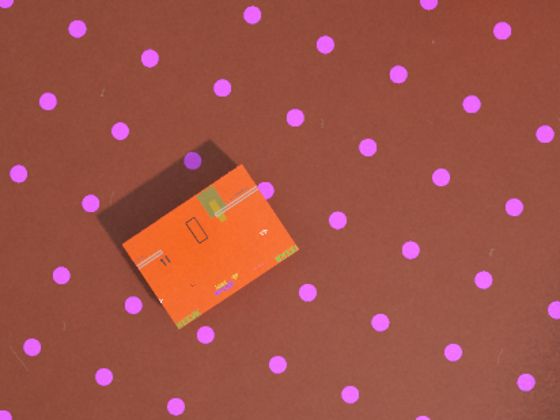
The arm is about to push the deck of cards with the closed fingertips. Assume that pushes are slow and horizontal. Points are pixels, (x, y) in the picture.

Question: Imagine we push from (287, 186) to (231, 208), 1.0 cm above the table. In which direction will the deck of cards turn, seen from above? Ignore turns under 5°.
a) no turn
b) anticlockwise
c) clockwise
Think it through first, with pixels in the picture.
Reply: In the picture, it goes mostly left.
The center of mass is at (209, 245).
The push's line passes above the center of mass.
Pushing left, above the center of mass, turns it counterclockwise.
Answer: b
